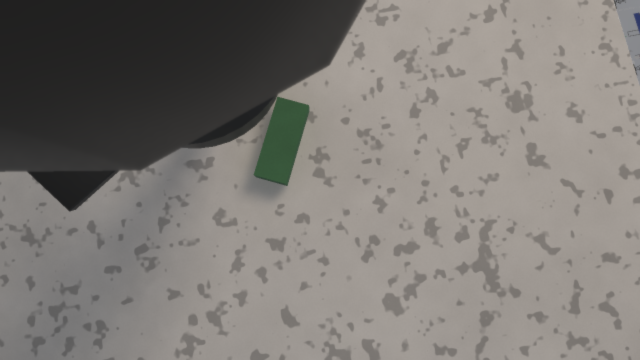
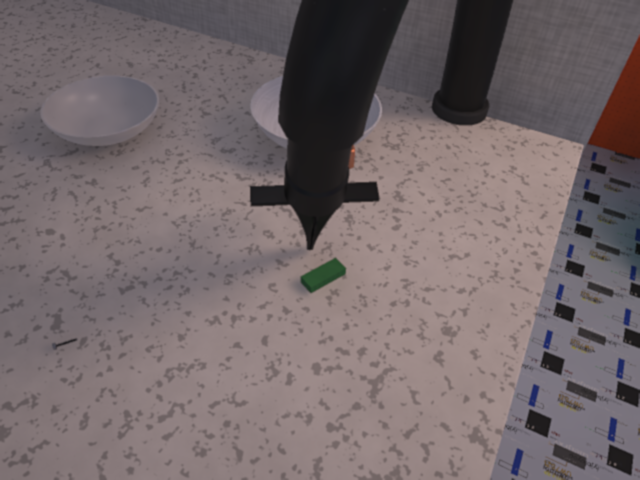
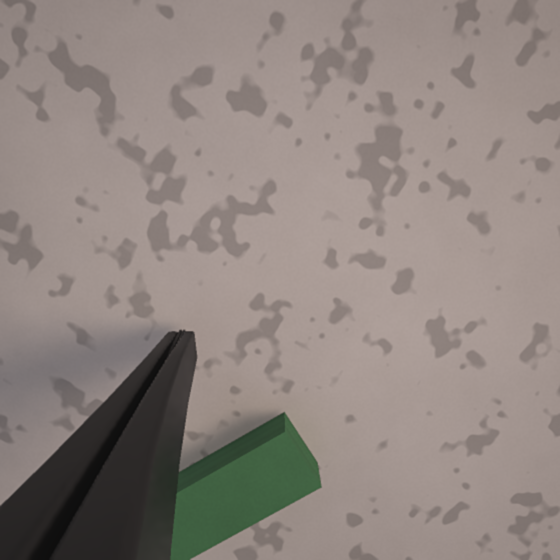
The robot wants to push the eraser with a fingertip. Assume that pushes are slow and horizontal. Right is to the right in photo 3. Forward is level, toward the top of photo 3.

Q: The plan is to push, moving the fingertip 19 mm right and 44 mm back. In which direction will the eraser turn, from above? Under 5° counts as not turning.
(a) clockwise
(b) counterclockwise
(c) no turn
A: a

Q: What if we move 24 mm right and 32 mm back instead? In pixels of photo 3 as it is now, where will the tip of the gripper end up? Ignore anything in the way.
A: [268, 444]
